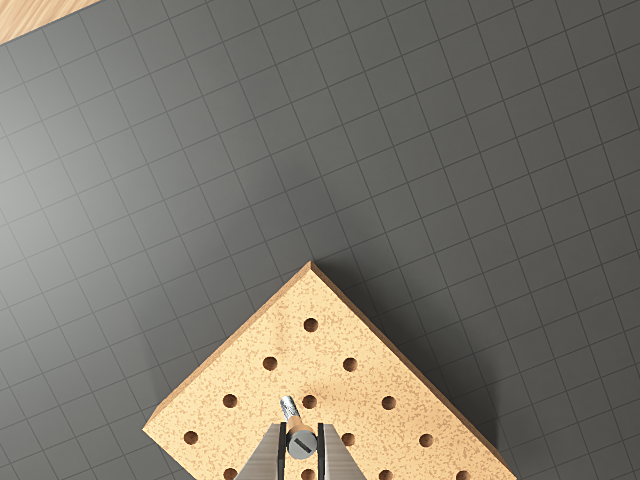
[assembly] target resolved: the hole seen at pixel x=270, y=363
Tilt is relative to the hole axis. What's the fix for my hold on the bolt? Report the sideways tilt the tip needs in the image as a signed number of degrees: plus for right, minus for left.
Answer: 12°
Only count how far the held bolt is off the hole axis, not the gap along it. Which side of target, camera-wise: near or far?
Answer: Far.
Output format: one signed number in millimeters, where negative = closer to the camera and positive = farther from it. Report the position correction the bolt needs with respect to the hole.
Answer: -10
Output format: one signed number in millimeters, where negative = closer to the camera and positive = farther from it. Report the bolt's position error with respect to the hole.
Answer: 10
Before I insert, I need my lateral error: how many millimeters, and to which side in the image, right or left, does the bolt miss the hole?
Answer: 8 mm, right
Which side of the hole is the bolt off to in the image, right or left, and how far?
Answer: Right, 8 mm
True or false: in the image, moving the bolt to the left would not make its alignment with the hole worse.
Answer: True
